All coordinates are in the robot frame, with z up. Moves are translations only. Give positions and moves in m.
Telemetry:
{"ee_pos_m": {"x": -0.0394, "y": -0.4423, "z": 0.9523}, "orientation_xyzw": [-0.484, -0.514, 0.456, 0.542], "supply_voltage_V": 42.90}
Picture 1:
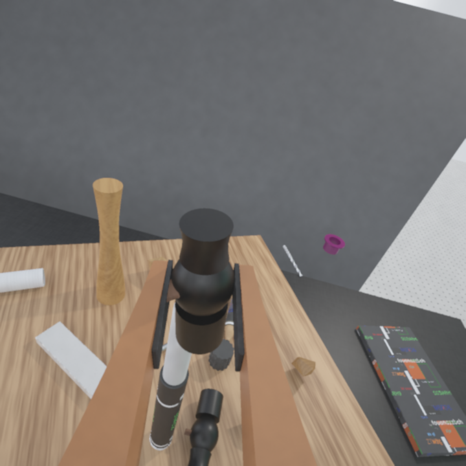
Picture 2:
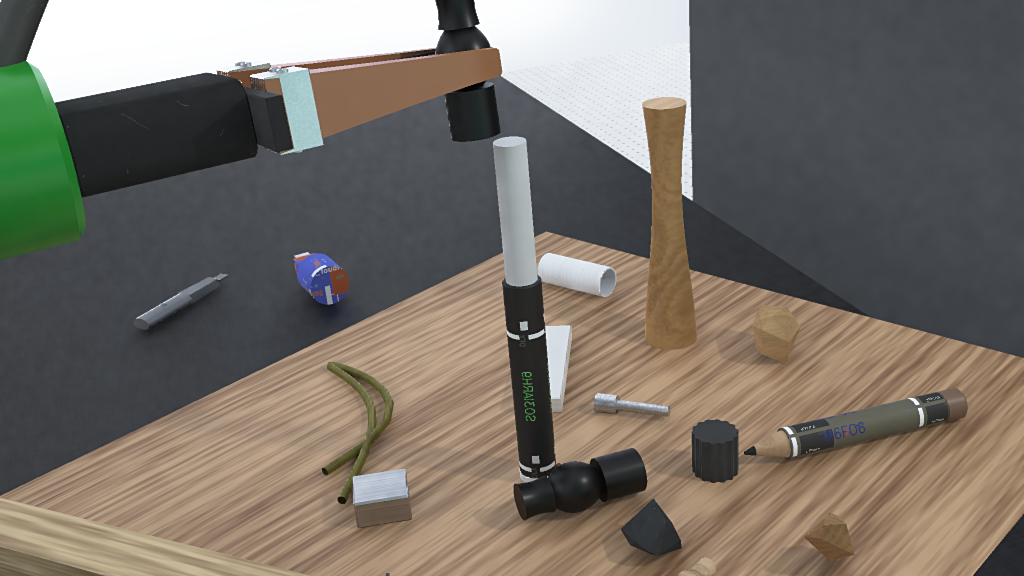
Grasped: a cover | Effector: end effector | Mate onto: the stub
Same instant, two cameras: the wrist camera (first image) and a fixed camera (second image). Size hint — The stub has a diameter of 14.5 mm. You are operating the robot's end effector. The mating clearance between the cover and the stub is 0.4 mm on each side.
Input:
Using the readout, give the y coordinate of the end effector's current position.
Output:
-0.4423 m
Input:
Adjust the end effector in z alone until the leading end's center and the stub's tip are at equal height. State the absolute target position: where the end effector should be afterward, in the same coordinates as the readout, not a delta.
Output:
{"x": -0.0394, "y": -0.4423, "z": 0.9444}
